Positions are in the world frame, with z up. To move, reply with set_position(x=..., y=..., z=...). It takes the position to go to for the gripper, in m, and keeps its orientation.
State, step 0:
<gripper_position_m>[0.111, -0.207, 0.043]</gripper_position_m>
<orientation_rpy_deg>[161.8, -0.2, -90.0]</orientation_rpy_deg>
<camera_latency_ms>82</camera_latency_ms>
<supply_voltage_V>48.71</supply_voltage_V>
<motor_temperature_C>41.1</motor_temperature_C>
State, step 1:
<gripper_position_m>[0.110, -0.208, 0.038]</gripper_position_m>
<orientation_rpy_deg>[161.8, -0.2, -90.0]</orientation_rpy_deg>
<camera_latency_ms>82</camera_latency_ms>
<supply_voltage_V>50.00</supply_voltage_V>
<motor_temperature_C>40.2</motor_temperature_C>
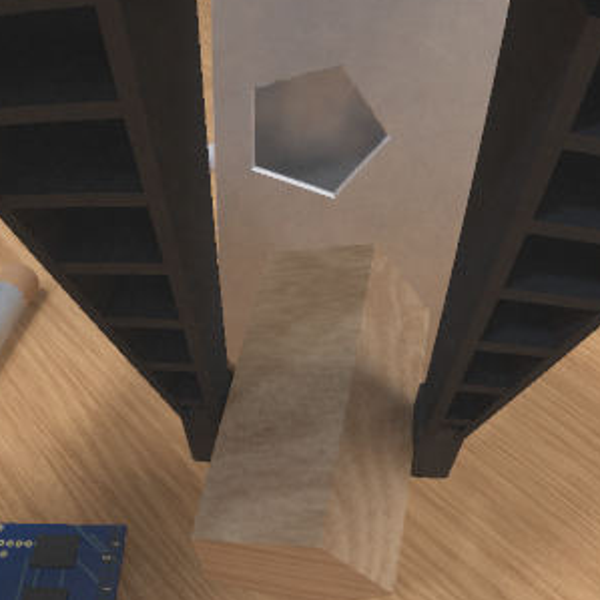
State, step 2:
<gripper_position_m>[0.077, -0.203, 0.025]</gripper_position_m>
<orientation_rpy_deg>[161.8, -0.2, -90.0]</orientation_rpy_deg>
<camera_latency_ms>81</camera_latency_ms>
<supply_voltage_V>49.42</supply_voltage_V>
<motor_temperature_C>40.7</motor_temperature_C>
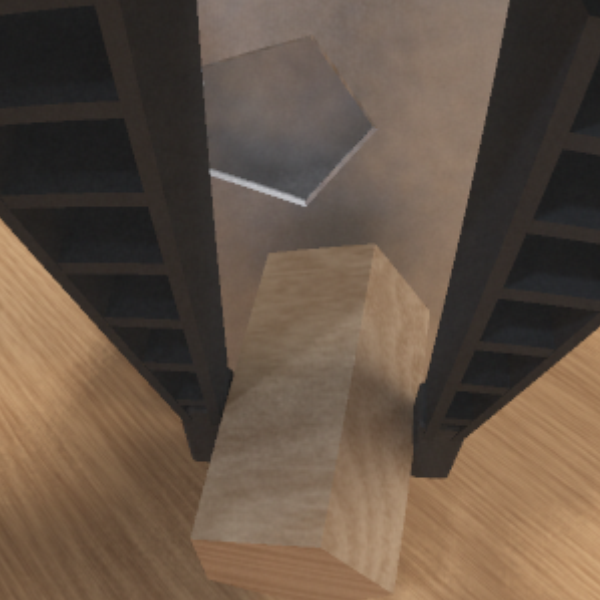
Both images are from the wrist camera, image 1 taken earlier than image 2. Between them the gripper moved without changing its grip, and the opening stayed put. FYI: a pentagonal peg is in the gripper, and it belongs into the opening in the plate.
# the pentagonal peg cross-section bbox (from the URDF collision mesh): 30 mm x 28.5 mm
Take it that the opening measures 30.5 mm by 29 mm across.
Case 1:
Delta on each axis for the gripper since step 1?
[-0.033, 0.005, -0.013]
